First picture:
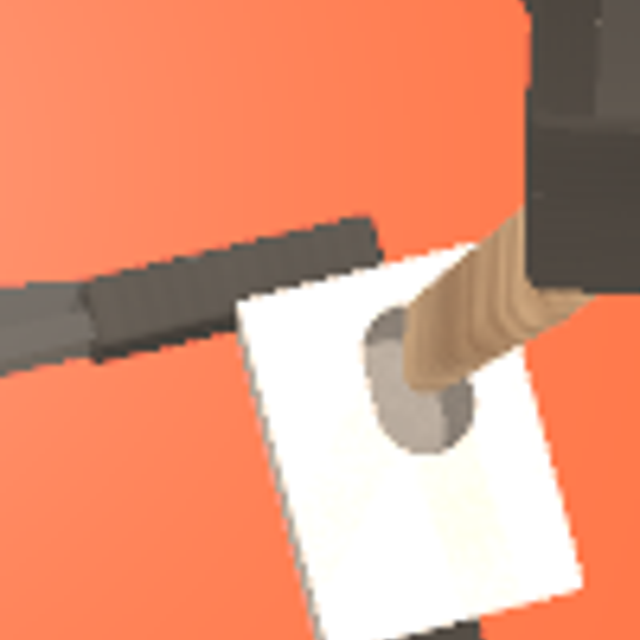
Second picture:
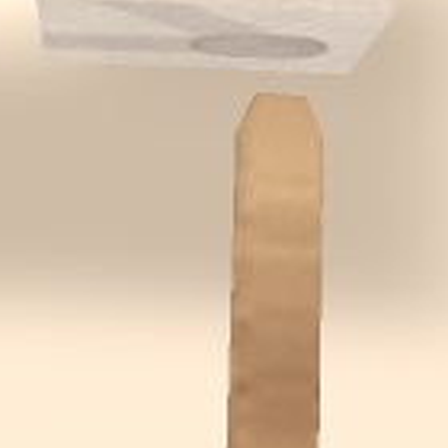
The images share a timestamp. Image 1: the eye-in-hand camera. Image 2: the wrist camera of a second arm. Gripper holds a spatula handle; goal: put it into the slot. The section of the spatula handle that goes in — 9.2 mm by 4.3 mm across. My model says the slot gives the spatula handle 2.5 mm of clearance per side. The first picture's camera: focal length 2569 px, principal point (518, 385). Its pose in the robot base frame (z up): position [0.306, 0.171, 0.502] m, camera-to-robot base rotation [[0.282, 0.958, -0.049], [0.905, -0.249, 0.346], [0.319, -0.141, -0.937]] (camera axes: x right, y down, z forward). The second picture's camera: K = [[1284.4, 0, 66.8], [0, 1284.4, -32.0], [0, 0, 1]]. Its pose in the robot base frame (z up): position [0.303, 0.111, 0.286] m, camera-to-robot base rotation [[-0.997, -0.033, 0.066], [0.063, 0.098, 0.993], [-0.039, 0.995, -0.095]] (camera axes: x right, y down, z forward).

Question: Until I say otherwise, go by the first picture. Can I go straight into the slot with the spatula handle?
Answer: Not yet. Swing the spatula handle's tail end 5 degrees to the left, pivoting on its leading end. Twist it 18 degrees anticlockwise, as seen from its tail end. Move the spatula handle 2 mm toward the bottom of the picture. Then guide it straight in.
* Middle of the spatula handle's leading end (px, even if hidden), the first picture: (421, 347)
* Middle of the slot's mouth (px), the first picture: (418, 378)
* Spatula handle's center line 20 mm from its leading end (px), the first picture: (458, 322)
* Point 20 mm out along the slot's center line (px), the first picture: (435, 358)
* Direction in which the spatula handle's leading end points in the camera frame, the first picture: [-0.19, 0.09, 0.98]
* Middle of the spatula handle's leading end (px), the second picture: (280, 96)
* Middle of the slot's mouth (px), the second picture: (258, 46)
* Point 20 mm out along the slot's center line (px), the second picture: (257, 245)
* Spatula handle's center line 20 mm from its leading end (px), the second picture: (276, 299)
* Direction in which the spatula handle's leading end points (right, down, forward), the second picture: [0.06, -0.97, 0.24]
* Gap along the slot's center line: 5 mm
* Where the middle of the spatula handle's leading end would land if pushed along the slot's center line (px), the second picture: (280, 49)
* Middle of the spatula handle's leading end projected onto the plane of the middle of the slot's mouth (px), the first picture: (417, 352)
